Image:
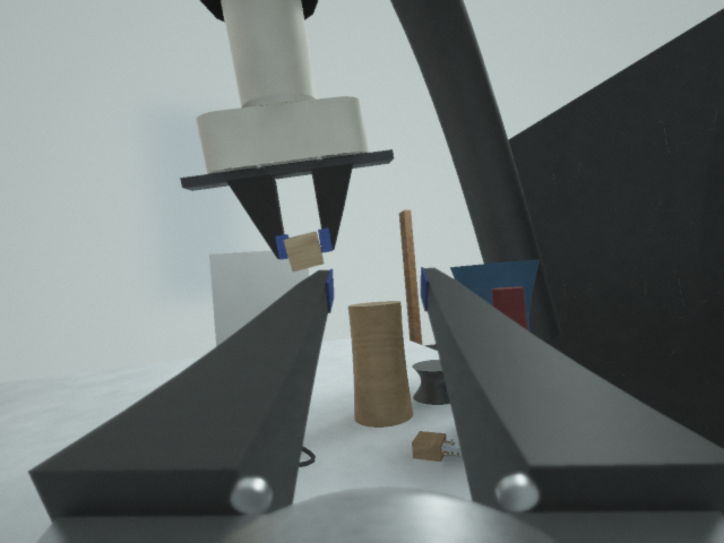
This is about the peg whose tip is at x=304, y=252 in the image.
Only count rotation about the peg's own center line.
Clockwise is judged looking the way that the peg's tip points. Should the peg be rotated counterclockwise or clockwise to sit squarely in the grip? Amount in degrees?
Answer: 5 degrees counterclockwise
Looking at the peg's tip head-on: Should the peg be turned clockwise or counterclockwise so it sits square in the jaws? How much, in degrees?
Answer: 5 degrees clockwise
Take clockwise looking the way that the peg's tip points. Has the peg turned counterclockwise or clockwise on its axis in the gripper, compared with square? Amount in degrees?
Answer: 5 degrees clockwise
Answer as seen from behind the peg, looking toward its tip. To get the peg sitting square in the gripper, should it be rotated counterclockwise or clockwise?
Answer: counterclockwise
